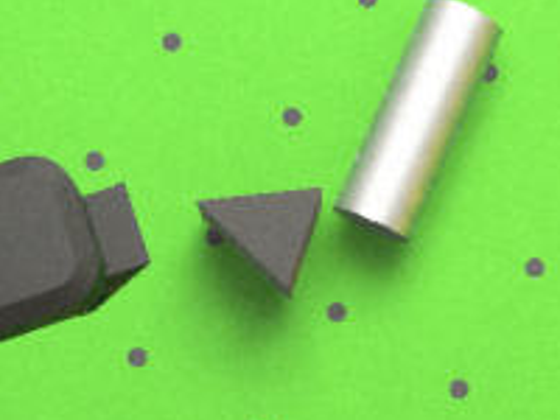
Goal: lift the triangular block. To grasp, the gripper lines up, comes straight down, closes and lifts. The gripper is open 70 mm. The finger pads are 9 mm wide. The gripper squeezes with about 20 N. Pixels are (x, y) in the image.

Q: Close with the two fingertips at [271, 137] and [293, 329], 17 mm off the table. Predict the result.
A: It's held firmly, and lifts cleanly.
